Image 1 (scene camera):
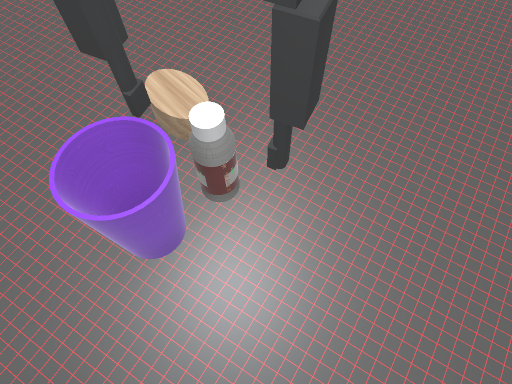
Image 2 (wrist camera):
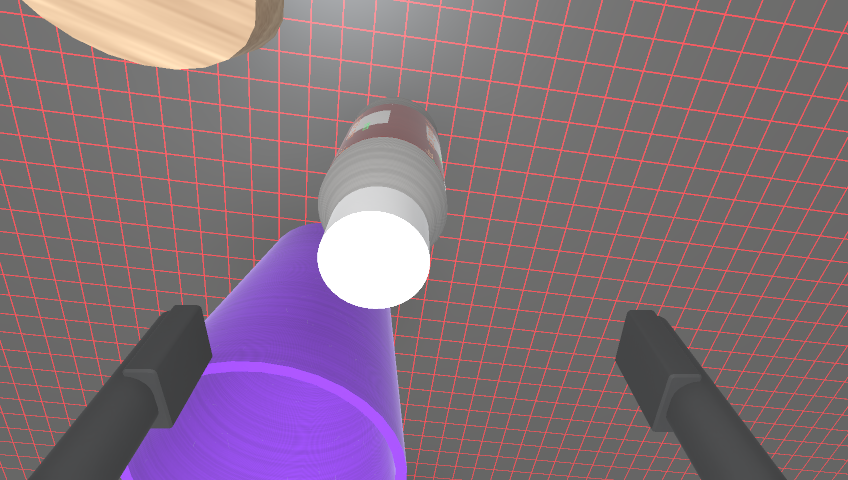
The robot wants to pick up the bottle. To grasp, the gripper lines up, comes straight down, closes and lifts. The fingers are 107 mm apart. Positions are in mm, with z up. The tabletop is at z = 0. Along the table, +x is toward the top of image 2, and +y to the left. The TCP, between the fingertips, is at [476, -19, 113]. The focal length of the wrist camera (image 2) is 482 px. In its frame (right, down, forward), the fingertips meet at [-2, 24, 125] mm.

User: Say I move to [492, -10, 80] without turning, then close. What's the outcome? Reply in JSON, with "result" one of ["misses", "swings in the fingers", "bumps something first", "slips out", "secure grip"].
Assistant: {"result": "secure grip"}

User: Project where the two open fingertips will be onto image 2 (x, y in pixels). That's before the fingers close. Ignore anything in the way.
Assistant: [211, 220] and [563, 225]

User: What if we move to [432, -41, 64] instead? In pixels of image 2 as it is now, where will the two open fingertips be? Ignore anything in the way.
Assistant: [336, 342] and [609, 344]

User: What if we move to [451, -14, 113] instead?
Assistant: [210, 402] and [589, 405]

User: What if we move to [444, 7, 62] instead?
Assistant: [209, 316] and [489, 319]

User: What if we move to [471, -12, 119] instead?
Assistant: [177, 359] and [601, 363]

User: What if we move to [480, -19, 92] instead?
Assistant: [232, 276] and [596, 280]

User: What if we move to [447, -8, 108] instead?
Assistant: [198, 400] and [561, 402]

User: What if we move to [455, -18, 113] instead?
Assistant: [219, 390] and [603, 393]

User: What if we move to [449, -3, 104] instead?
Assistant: [186, 382] and [541, 385]
